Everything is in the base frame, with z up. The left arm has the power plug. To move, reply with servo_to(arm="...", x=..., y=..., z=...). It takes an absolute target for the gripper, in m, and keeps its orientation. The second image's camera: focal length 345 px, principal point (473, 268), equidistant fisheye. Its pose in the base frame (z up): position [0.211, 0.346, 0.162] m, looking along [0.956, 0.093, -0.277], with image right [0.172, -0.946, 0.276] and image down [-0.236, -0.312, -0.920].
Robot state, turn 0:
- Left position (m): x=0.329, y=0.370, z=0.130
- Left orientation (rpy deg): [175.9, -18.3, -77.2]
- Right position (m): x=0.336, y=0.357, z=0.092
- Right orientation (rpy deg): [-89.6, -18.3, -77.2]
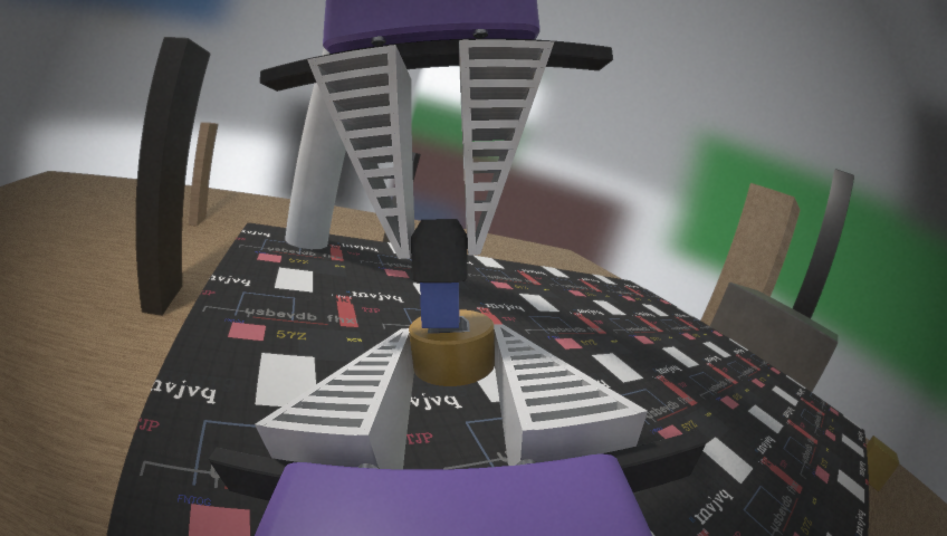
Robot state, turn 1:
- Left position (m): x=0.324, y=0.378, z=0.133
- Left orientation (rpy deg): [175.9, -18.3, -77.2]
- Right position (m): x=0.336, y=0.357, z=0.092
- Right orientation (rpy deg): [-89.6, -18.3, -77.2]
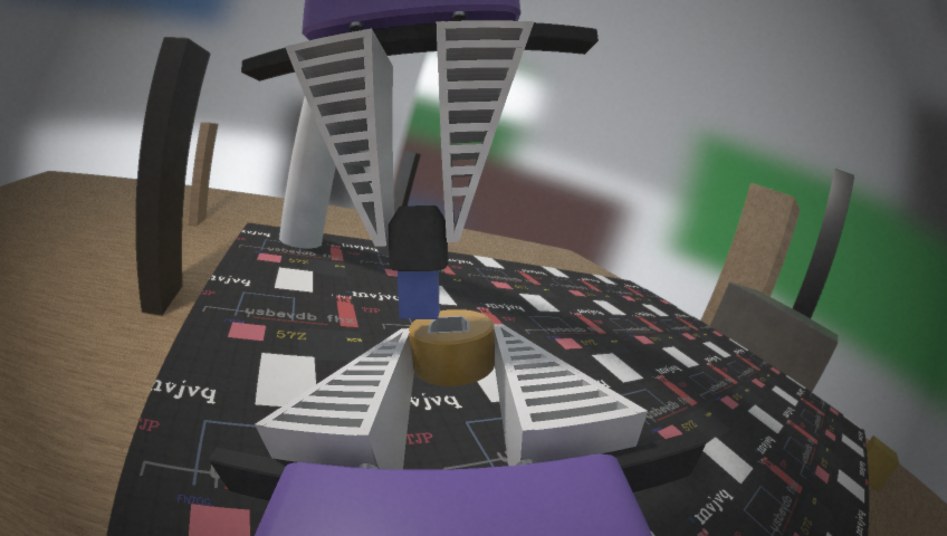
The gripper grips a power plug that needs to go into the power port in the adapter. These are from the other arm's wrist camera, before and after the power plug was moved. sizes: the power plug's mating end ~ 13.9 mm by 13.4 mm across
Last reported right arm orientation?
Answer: [-89.6, -18.3, -77.2]

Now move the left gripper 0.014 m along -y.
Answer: servo_to(arm="left", x=0.324, y=0.364, z=0.133)
